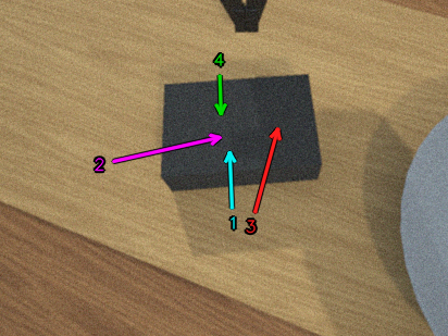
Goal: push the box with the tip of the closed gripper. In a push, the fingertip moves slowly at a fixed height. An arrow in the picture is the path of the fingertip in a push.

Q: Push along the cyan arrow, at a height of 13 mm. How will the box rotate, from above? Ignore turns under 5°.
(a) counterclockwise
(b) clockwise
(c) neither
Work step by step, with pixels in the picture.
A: The push goes from (232, 207) to (229, 152).
In the picture, it goes mostly up.
The center of mass is at (241, 132).
The push's line passes left of the center of mass.
Pushing up, left of the center of mass, turns it clockwise.
Answer: b
